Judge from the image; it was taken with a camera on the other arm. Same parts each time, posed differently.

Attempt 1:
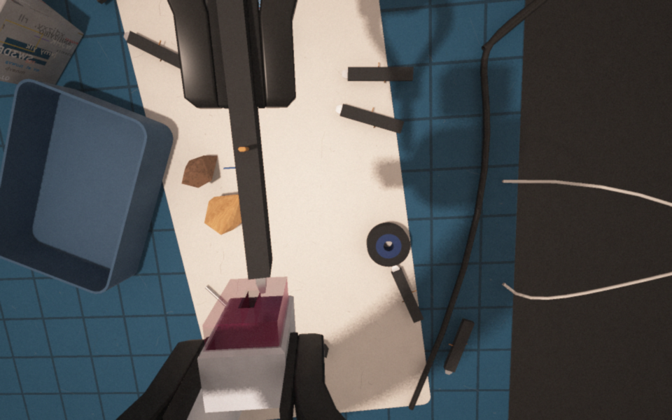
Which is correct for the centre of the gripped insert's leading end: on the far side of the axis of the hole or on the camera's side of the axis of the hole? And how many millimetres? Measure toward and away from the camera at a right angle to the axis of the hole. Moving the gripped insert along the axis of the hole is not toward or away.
4.9 mm to the camera's side

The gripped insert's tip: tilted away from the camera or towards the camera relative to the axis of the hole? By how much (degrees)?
2 deg towards
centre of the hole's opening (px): (250, 297)
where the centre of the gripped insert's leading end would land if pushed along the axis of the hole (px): (264, 304)

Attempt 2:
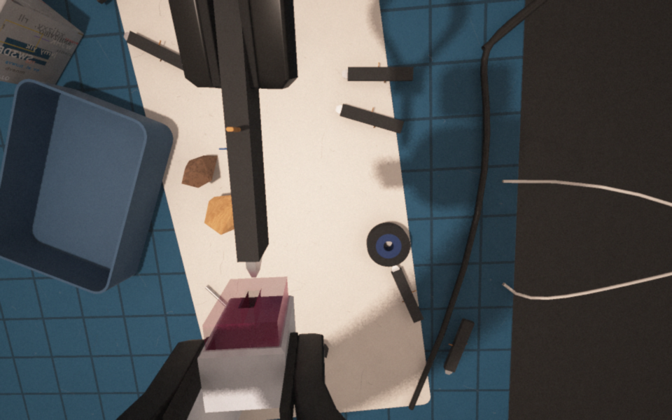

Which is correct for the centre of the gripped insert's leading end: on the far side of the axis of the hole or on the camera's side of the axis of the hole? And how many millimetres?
3.9 mm to the camera's side

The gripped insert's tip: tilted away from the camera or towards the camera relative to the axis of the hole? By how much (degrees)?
0 deg
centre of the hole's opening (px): (250, 297)
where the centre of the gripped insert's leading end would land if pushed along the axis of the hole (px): (258, 303)

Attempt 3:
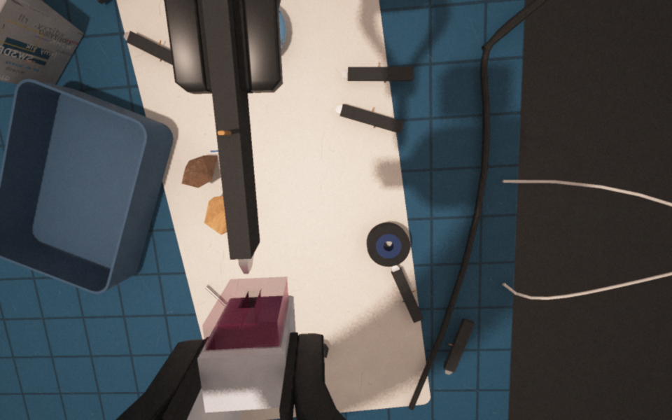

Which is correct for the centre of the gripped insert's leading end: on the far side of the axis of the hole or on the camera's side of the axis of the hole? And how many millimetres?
0.0 mm

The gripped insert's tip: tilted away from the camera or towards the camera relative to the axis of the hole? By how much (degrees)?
0 deg
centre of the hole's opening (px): (250, 297)
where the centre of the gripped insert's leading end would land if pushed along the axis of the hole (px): (250, 297)

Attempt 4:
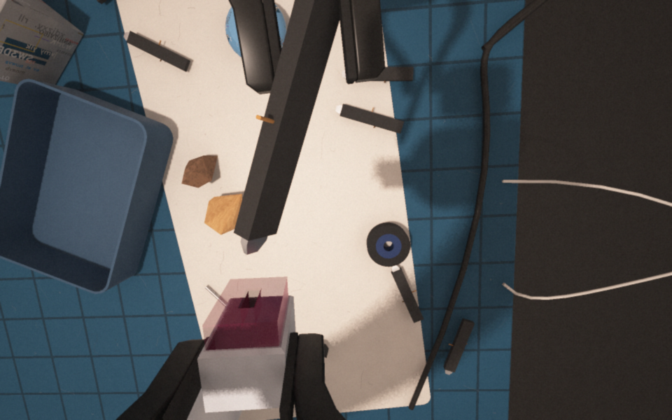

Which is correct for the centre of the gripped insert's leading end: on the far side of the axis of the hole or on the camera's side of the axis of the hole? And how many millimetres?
3.9 mm to the far side
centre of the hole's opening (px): (250, 297)
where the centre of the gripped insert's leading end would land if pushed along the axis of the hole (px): (254, 290)

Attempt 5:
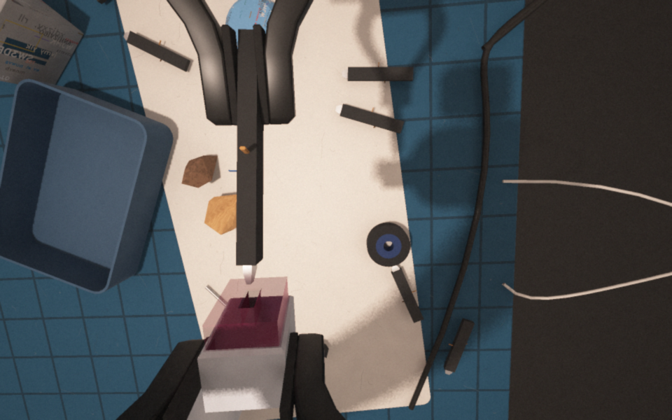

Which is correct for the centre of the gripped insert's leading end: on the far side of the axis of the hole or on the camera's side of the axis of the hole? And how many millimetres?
3.2 mm to the far side

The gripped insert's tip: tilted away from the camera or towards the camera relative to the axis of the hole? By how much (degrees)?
14 deg towards
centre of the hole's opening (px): (250, 297)
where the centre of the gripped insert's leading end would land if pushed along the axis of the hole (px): (251, 291)
